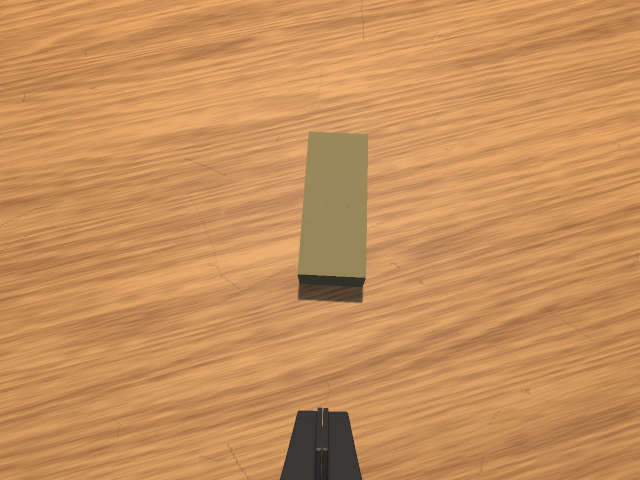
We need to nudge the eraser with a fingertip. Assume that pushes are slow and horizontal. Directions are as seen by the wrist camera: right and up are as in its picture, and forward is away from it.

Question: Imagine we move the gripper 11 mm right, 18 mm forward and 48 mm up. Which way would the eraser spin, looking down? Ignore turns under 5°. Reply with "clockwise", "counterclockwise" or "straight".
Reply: counterclockwise

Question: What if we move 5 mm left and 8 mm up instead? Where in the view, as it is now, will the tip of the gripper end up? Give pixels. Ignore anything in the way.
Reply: [304, 395]

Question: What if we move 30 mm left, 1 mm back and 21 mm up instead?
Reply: [212, 349]
